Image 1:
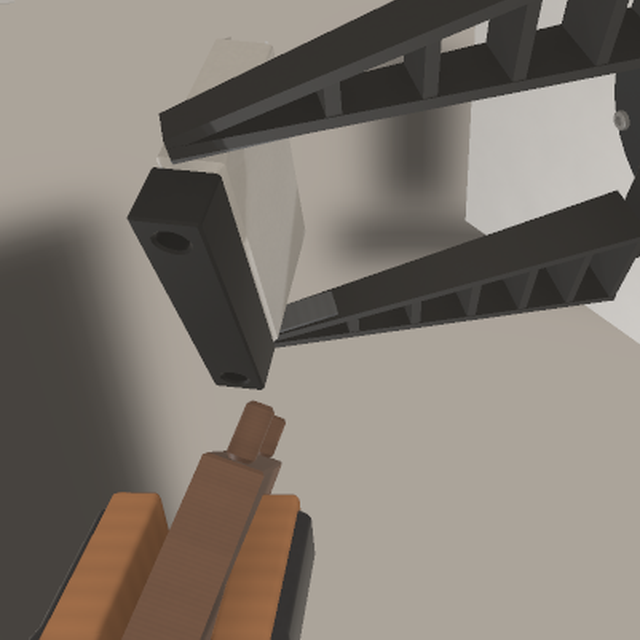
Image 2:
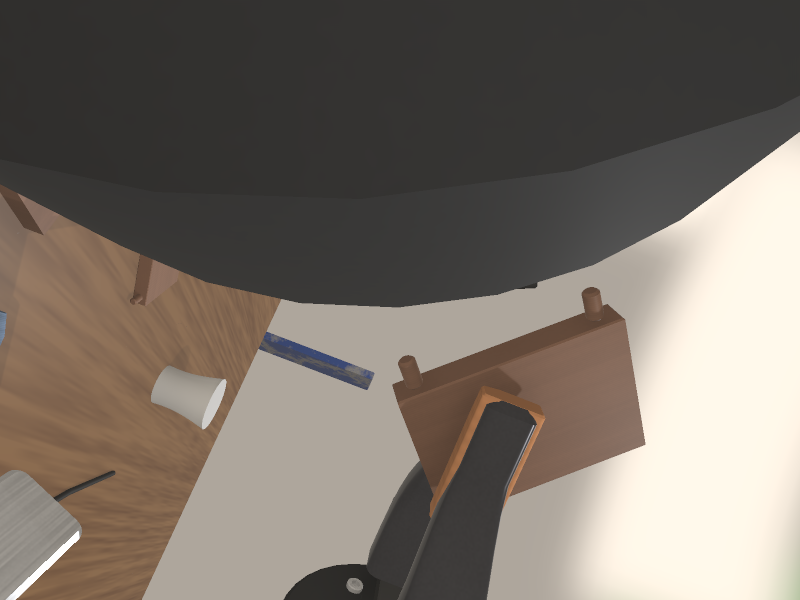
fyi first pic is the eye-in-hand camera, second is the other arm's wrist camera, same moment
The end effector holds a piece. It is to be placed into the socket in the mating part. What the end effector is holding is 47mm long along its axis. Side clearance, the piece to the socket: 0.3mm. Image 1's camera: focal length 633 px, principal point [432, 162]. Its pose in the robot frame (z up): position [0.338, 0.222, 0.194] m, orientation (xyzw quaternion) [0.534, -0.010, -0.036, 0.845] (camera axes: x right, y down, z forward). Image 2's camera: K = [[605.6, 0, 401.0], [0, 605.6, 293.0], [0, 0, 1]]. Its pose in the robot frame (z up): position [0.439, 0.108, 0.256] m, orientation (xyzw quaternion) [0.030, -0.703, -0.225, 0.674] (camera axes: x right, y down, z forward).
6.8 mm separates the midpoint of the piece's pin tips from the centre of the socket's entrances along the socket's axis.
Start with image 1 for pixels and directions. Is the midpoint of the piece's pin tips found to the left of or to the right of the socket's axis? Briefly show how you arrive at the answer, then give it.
Leading end at [271, 411], socket at [208, 322]
Gap along the axis ≈ 6.8 mm
Pushed straight in, it lands at [281, 373]
Its miss has a component of 83.7 px to the right
Scale that way ≈ 6.05 px/mm
Offset = 83.7 / 6.05 = 13.8 mm
Answer: right

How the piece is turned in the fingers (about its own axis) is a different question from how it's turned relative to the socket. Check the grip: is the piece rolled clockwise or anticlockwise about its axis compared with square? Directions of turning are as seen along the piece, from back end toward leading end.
clockwise

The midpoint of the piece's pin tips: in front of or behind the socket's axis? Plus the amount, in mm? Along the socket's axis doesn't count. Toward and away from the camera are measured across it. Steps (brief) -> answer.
Image 1: leading end at [271, 411], socket at [208, 322]
Image 2: leading end at [498, 324], socket at [419, 288]
Let g be the gap along the axis, d the offset away from image 1's camera, and s the offset to the right in image 1
s ≈ 13.8 mm
In image 1 it looks 11.6 mm out along the axis: 0.92 g + 0.4 d - 0.03 s = 11.6
In image 2 it looks 17.5 mm across the axis (right is positive): 0.96 d + 0.27 s = 17.5
Solving: g = 6.8 mm, d = 14.3 mm
Answer: 14.3 mm behind

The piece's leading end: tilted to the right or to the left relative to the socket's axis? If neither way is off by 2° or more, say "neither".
right

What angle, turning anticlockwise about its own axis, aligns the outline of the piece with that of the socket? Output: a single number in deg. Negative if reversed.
10

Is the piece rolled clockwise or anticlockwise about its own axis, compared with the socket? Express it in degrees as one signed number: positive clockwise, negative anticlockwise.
10

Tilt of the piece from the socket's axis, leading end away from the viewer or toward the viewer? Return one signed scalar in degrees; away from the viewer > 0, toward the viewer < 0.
-17

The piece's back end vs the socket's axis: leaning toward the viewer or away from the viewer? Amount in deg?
17° away
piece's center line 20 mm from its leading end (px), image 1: [219, 539]
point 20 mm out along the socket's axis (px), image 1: [162, 454]
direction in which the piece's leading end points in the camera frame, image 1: [0.30, -0.85, 0.44]
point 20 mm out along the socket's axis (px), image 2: [423, 365]
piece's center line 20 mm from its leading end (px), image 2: [517, 392]
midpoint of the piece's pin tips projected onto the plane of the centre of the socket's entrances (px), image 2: [498, 295]
